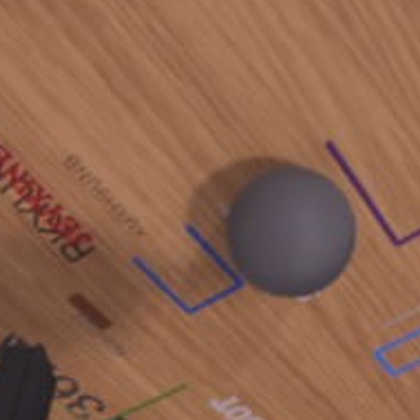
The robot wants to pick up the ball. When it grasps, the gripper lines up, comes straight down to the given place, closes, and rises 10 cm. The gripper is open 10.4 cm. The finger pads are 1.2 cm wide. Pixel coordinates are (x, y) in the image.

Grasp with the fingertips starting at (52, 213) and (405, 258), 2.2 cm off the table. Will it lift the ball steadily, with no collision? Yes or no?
Yes
